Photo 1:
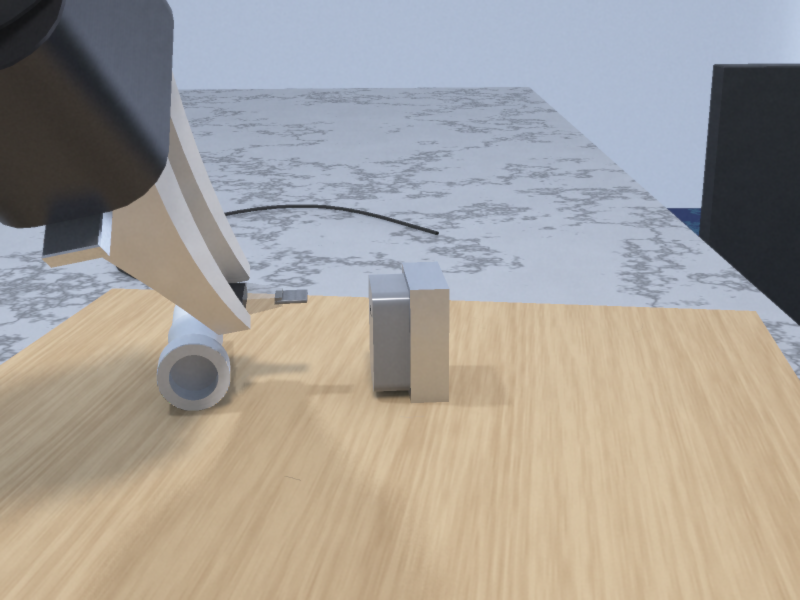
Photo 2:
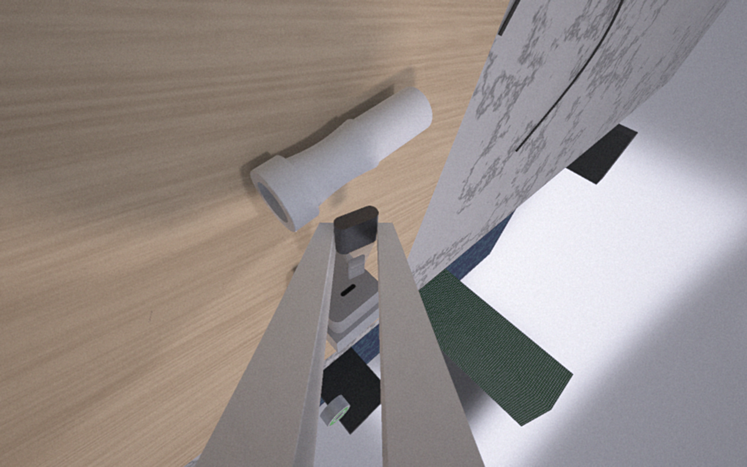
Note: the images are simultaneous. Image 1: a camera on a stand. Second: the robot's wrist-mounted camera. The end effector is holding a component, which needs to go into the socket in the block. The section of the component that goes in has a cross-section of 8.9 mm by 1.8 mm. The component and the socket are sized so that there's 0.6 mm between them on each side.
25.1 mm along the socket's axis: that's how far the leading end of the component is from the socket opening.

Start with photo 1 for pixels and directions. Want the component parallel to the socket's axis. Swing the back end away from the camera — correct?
No
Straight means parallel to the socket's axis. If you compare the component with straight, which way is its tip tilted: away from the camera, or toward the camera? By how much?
Toward the camera, 2.3 degrees
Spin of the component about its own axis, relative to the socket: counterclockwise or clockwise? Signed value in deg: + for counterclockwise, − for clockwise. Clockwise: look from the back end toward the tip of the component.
-12.9
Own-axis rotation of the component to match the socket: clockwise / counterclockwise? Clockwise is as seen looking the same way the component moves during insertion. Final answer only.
Counterclockwise
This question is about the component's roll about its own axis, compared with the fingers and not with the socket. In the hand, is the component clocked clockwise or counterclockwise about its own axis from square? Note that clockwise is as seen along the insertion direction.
Counterclockwise
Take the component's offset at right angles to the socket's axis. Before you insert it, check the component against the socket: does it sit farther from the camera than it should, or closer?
Closer
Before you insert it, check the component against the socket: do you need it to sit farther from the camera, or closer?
Farther
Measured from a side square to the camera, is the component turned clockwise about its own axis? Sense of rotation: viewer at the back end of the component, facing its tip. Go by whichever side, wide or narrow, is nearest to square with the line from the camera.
Yes
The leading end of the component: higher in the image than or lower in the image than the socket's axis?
Higher
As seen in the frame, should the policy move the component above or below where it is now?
Below
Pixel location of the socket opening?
(370, 310)
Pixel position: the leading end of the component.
(307, 296)
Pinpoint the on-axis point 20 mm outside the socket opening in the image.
(320, 311)
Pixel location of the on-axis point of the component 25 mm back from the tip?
(244, 298)
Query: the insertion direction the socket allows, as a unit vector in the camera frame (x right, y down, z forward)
[1.00, -0.03, 0.07]
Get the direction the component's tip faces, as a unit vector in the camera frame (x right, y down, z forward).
[1.00, -0.05, 0.03]
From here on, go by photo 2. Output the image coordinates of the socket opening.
(348, 290)
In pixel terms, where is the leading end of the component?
(355, 274)
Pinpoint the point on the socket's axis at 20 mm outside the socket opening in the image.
(347, 270)
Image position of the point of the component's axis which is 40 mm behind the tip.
(356, 217)
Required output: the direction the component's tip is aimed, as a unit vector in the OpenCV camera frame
[-0.04, 0.65, 0.76]
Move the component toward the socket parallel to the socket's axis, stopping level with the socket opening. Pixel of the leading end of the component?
(356, 299)
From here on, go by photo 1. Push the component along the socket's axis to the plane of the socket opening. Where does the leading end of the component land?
(370, 294)
